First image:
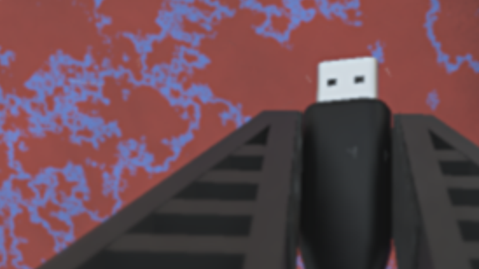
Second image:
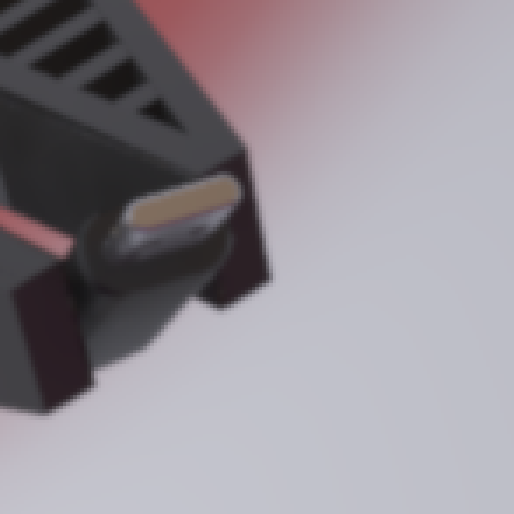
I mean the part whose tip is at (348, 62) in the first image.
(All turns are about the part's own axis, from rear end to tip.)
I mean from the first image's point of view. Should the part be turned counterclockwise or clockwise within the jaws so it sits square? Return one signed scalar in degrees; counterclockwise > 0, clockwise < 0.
-15.3
